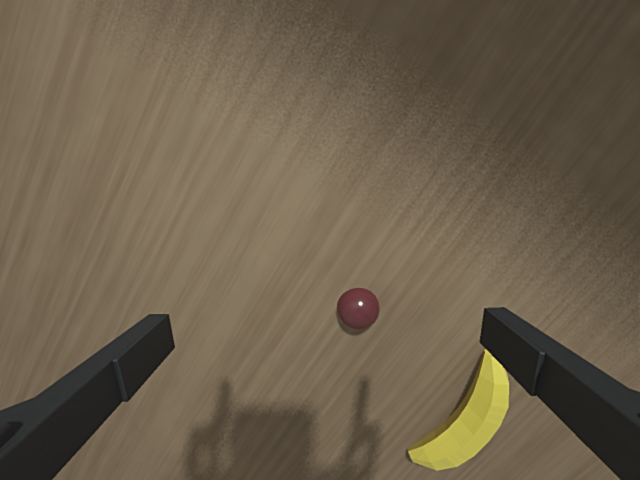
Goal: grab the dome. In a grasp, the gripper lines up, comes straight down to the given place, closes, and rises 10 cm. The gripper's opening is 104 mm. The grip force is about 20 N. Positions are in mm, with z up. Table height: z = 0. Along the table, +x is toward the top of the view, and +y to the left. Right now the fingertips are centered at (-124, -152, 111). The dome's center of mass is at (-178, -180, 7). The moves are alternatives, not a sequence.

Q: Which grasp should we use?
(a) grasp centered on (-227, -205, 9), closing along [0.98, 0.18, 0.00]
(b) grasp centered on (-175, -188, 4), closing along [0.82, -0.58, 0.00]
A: (b)
